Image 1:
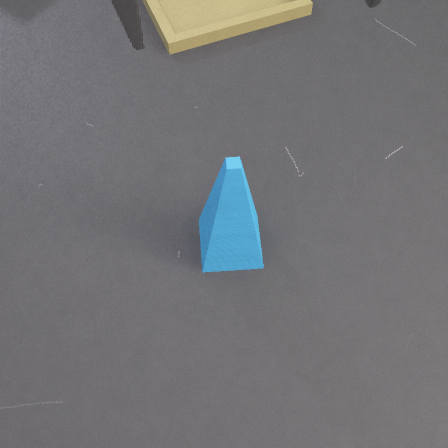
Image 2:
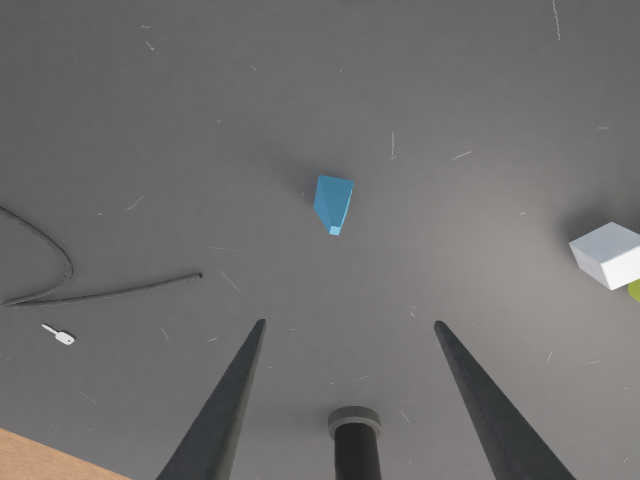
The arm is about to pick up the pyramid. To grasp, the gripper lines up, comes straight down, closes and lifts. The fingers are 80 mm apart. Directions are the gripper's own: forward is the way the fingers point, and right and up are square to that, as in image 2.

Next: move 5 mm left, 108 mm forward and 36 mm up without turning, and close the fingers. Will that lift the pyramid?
No

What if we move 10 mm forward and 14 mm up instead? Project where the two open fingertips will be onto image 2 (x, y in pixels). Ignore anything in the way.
(267, 286) and (433, 287)

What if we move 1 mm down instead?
(266, 324) and (434, 325)

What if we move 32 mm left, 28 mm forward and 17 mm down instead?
(225, 307) and (358, 308)

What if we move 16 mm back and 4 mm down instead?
(259, 358) and (445, 360)

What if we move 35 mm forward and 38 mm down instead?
(283, 324) and (405, 325)

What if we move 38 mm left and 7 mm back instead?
(181, 333) and (354, 335)

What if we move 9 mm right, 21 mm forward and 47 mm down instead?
(295, 352) and (423, 353)

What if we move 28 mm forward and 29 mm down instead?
(280, 323) and (410, 324)
